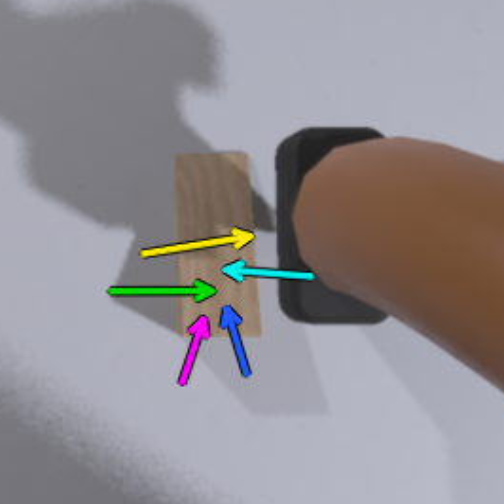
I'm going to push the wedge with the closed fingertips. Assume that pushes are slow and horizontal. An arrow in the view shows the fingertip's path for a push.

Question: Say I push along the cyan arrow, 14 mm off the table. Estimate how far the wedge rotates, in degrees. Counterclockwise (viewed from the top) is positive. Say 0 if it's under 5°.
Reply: 0

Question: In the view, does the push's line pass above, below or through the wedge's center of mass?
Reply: Through it

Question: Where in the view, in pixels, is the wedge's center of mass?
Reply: [215, 268]

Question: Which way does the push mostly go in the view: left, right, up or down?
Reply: left

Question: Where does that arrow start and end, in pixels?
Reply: From [311, 276] to [226, 269]
